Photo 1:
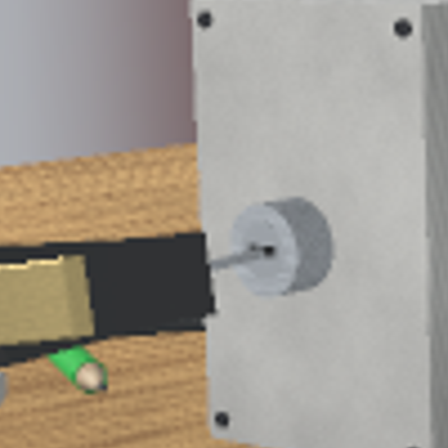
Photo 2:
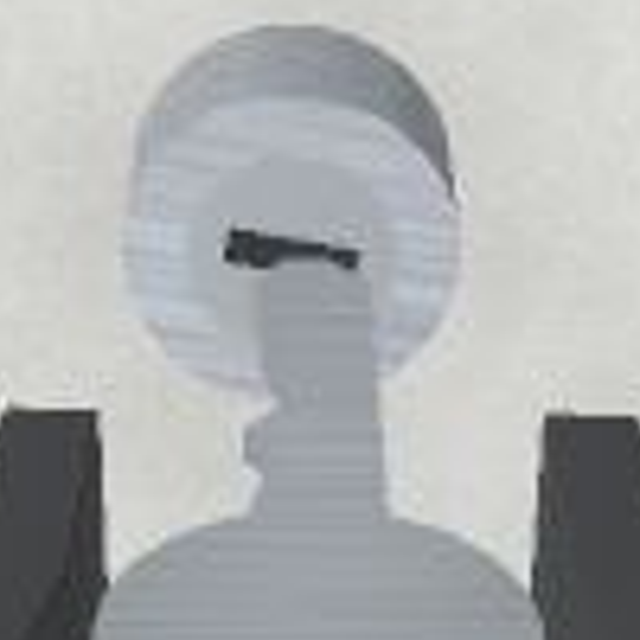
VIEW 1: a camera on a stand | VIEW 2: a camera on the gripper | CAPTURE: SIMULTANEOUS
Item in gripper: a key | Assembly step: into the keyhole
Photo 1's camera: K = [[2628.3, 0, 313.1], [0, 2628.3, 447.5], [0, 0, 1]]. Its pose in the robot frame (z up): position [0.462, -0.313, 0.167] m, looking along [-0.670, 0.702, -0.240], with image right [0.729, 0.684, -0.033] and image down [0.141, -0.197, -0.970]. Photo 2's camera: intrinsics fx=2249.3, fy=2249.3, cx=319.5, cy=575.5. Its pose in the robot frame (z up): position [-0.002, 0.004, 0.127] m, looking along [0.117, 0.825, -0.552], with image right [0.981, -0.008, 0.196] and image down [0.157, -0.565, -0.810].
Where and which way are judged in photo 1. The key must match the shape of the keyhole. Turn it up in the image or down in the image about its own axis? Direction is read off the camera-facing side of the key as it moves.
Down

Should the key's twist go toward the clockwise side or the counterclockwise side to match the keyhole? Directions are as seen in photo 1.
clockwise
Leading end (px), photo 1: [259, 252]
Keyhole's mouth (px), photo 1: [263, 251]
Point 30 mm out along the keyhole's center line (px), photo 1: [175, 269]
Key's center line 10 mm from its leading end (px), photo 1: [231, 260]
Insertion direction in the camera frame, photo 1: [0.68, -0.20, 0.70]
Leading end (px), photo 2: [304, 271]
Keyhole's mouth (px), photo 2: [291, 256]
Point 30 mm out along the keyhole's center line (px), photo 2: [290, 488]
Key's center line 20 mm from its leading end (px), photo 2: [310, 432]
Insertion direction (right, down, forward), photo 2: [-0.01, -0.56, 0.83]
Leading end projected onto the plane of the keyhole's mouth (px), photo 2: [304, 258]
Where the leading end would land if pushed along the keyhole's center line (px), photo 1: [265, 251]

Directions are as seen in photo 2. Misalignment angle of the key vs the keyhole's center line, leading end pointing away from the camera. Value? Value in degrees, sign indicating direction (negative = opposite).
-2
